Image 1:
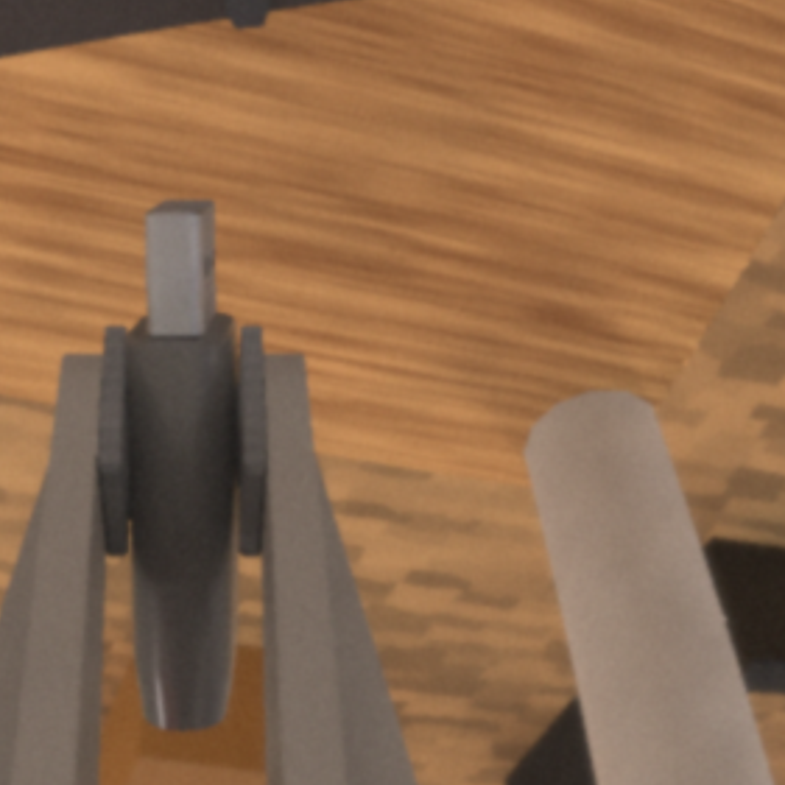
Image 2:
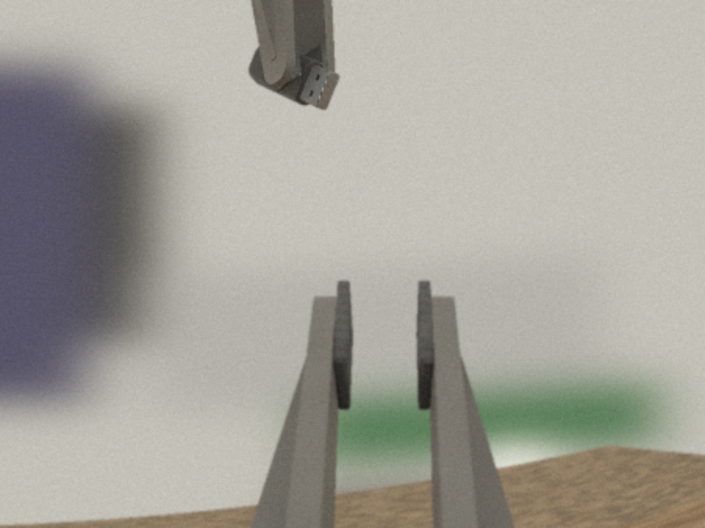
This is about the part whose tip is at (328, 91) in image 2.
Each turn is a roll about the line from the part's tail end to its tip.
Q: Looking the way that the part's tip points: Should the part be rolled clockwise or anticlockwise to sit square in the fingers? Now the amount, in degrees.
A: 6 degrees clockwise

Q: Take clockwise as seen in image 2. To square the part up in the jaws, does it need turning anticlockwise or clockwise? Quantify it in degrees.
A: 6 degrees anticlockwise

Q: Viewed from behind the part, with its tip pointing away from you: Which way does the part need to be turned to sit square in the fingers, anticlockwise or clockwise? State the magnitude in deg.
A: 6 degrees clockwise
